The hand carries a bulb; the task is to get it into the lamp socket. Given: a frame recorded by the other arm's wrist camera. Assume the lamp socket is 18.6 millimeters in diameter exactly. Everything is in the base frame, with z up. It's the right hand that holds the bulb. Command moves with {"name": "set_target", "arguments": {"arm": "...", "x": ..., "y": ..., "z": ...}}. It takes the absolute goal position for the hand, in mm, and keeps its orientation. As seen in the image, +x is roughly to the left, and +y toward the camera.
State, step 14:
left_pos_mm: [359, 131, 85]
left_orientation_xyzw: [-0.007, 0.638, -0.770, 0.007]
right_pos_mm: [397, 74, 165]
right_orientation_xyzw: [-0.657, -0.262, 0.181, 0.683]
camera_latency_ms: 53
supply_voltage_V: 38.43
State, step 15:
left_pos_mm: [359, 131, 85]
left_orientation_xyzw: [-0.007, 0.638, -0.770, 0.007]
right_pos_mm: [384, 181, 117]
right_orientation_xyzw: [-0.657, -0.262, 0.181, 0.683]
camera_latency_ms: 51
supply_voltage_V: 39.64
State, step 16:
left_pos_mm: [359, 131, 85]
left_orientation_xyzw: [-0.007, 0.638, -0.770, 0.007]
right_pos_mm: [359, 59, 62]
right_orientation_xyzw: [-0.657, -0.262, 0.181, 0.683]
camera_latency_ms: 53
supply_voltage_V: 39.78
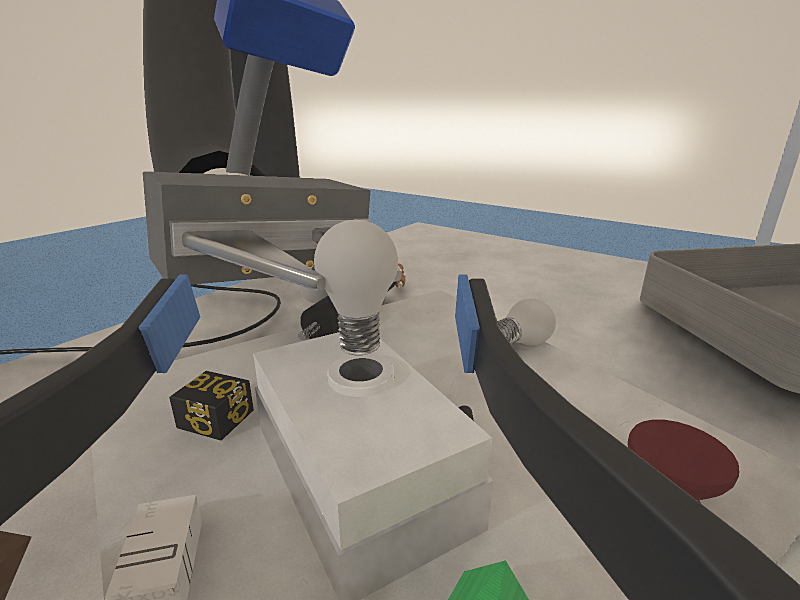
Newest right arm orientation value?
[-0.657, -0.262, 0.181, 0.683]

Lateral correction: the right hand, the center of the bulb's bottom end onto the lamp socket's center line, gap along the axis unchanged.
{"name": "set_target", "arguments": {"arm": "right", "x": 359, "y": 59, "z": 62}}

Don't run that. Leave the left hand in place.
{"name": "set_target", "arguments": {"arm": "left", "x": 359, "y": 131, "z": 85}}
